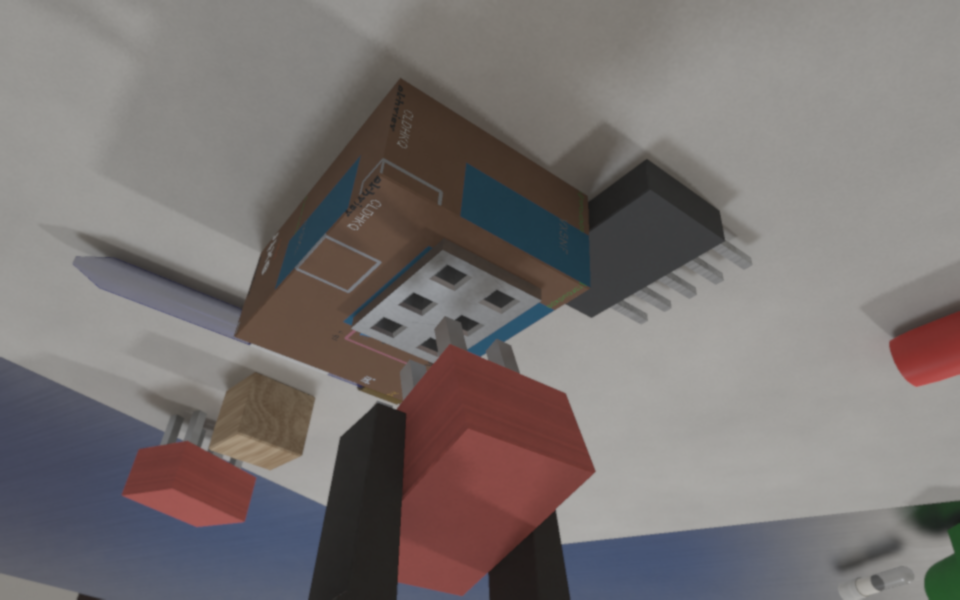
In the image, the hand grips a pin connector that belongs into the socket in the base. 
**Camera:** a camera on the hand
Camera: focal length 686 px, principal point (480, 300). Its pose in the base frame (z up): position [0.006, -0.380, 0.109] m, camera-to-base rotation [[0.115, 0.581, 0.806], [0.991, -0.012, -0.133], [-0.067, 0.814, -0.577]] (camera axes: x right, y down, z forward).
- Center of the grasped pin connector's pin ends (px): (438, 379)
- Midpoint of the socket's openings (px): (441, 315)
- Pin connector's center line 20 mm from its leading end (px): (453, 458)
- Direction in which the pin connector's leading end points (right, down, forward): [-0.17, -0.60, 0.78]
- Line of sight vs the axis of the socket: 56 degrees

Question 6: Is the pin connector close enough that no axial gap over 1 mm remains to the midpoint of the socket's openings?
No
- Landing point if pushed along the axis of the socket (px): (446, 312)
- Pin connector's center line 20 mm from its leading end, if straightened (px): (427, 477)

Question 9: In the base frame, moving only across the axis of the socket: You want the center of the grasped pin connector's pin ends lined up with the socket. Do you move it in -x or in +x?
+x

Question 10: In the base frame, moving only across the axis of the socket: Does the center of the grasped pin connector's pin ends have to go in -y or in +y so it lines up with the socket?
-y

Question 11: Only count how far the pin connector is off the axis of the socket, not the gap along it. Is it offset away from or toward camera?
Toward

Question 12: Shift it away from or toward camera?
Away

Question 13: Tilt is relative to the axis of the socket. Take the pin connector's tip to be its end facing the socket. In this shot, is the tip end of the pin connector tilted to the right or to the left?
It's tilted to the left.

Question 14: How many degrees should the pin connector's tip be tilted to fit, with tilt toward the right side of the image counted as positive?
12°

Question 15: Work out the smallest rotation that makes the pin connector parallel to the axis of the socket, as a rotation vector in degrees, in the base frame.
[16, 15, 0]

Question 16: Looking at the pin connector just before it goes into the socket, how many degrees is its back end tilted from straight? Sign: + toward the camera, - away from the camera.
+19°

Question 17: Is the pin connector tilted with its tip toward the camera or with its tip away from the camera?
It's tilted 19° with its tip away from the camera.

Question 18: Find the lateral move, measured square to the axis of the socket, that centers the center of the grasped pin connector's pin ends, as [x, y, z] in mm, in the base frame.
[1.1, -1.1, 0.0]
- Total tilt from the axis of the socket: 22 degrees
